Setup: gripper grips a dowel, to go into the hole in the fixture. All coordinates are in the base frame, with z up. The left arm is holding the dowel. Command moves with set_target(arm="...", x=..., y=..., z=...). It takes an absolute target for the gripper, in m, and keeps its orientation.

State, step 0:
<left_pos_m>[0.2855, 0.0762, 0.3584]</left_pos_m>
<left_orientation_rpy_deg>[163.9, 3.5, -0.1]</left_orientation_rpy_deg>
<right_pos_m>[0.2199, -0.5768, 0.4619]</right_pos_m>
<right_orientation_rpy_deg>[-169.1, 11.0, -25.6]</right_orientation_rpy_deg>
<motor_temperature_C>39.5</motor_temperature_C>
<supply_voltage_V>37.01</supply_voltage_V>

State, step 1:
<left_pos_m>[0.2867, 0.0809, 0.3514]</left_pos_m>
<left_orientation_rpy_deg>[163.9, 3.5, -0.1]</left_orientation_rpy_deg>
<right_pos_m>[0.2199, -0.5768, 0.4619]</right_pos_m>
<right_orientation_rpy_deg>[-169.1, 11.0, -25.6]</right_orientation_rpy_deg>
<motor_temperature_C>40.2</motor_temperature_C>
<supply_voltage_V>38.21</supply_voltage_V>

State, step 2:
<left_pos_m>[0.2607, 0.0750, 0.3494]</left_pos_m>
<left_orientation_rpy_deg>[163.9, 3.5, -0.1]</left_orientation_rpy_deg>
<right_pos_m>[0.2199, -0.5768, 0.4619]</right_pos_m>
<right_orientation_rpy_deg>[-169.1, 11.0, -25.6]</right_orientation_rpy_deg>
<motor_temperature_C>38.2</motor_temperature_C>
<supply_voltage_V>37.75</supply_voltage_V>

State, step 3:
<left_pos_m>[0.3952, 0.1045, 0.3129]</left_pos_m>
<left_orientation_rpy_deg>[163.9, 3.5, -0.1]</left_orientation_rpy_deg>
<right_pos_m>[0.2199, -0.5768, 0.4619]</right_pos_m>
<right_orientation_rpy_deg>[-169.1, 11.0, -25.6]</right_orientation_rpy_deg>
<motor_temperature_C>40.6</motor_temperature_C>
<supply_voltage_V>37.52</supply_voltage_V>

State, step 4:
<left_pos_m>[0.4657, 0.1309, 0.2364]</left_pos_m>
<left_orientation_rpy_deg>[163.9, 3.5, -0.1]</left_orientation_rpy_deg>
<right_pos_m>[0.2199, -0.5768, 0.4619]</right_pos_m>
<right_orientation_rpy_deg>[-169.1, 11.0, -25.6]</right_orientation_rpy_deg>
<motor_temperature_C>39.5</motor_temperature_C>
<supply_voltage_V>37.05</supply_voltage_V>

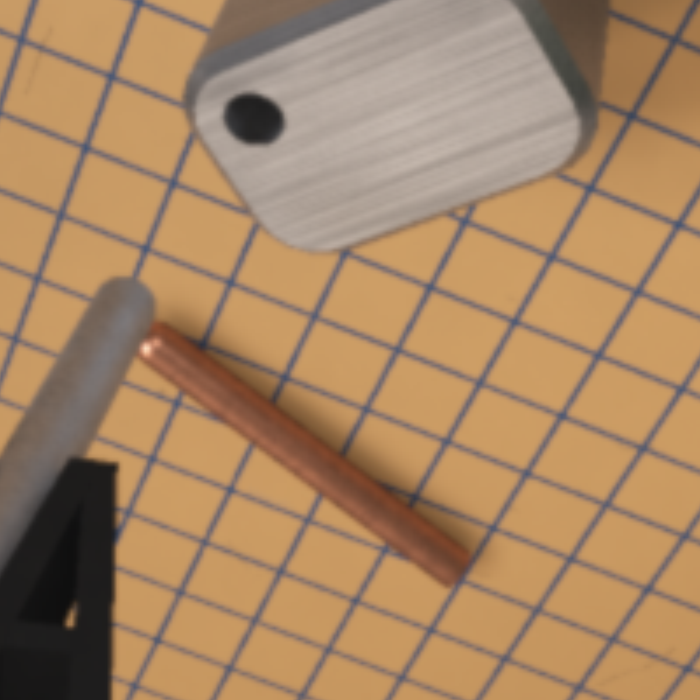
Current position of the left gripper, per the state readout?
[0.4657, 0.1309, 0.2364]
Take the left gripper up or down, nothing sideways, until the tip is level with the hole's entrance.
set_target(arm="left", x=0.4657, y=0.1309, z=0.2126)
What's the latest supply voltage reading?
37.05 V
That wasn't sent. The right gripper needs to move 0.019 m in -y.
set_target(arm="right", x=0.2199, y=-0.5958, z=0.4619)
